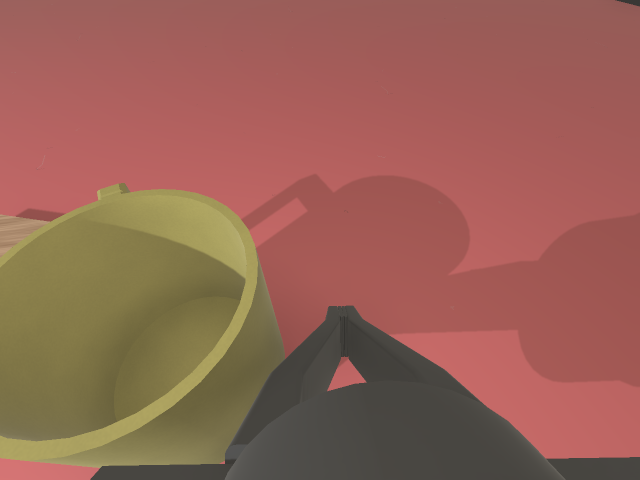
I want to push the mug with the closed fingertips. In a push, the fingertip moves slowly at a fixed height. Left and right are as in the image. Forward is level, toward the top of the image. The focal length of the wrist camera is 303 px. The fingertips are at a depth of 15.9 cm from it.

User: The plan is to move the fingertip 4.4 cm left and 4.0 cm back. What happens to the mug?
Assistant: It slides, and turns clockwise by about 30° (seen from above).
